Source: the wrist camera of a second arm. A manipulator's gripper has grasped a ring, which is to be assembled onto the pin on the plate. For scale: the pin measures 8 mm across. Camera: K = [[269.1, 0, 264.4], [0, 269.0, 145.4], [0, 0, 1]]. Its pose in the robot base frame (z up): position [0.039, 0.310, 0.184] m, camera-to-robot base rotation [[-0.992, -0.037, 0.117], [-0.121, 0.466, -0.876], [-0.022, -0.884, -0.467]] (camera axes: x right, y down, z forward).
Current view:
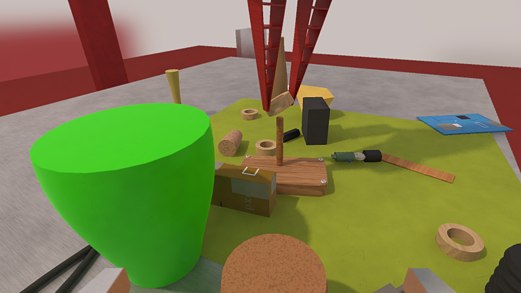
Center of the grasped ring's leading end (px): (281, 108)
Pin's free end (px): (279, 116)
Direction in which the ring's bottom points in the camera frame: [0.54, 0.80, 0.27]
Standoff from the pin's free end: 9.7 mm
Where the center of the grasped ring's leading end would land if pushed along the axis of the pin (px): (281, 117)
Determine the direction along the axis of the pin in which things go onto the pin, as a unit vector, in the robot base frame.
[0.00, 0.00, -1.00]
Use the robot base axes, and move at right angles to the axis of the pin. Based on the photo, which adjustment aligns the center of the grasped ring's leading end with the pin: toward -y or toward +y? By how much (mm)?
Unclear from this view: probably between 8.0 mm -y and 4.0 mm +y. A closer look or another angle would help.
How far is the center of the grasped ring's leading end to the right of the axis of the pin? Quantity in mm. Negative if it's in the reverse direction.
1.5
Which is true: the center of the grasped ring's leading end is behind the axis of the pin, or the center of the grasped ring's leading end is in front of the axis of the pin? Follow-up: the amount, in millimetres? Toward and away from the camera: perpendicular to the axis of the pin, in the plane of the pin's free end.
Unclear from this view: somewhere between 4.0 mm in front and 9.0 mm behind. A closer look or another angle would help.
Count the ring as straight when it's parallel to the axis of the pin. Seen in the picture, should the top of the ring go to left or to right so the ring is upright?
right
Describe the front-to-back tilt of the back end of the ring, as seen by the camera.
Leaning away from the camera
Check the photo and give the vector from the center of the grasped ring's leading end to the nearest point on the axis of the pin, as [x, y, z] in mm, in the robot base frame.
[1.6, -1.2, 0.0]
